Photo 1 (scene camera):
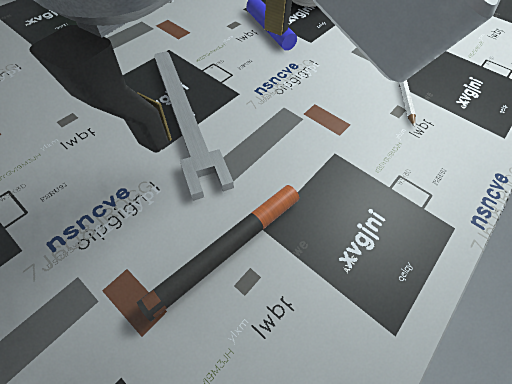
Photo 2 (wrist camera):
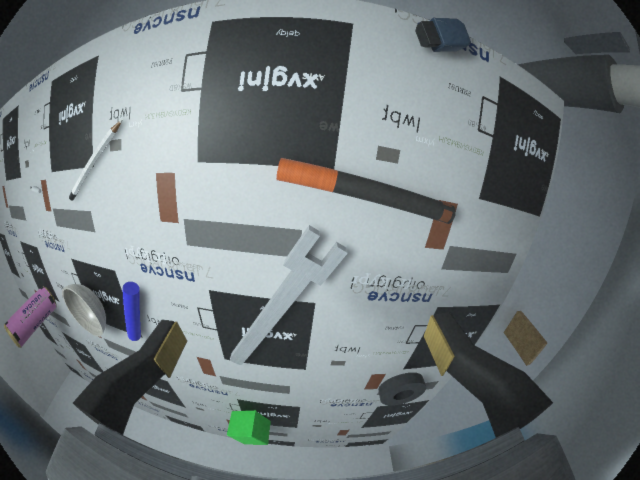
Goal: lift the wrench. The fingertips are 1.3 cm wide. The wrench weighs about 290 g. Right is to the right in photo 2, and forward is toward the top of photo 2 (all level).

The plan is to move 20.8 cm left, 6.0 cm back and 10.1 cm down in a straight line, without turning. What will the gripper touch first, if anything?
Nothing
